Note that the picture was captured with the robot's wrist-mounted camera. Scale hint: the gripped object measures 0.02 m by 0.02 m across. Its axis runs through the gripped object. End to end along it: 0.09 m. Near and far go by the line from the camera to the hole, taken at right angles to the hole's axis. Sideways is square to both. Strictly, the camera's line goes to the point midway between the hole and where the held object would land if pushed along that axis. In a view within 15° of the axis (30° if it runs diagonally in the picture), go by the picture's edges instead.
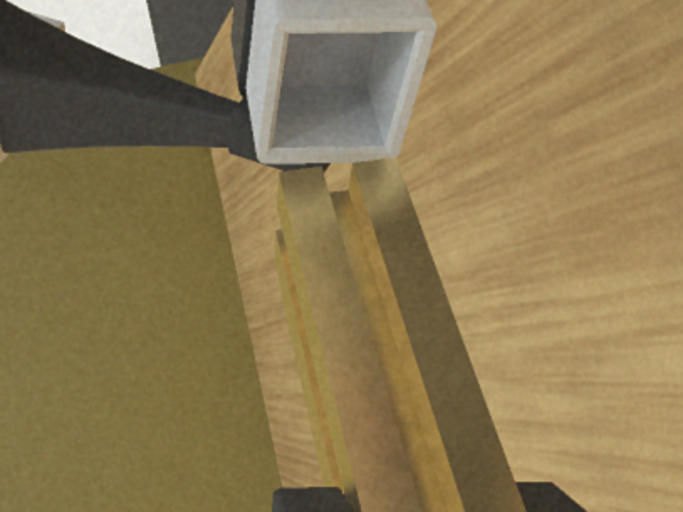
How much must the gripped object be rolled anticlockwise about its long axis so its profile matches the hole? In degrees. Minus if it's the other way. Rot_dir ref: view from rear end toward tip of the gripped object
-5
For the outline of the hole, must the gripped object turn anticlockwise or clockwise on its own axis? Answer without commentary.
Clockwise
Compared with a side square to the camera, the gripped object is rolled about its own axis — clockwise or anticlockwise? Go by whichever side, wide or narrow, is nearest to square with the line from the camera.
Clockwise
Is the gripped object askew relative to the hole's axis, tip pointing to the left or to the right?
Left
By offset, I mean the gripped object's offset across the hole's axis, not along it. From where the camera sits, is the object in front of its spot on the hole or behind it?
behind
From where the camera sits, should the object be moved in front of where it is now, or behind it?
in front
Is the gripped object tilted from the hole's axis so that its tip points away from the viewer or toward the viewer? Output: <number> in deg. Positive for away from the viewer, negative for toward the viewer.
-1
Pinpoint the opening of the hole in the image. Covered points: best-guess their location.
(340, 96)
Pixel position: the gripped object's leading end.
(331, 211)
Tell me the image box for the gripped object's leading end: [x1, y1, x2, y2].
[273, 157, 395, 260]
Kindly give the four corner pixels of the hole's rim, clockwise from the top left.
(289, 36), (417, 34), (385, 149), (272, 150)
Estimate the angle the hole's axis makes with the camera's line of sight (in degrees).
35°
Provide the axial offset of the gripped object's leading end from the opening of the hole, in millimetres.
9.3 mm
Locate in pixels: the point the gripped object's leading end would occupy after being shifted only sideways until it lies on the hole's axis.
(349, 129)
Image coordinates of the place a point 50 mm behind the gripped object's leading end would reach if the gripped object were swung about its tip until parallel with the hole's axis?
(381, 435)
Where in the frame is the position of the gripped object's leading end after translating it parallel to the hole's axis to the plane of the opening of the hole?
(323, 178)
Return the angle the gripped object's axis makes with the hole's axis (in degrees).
3°
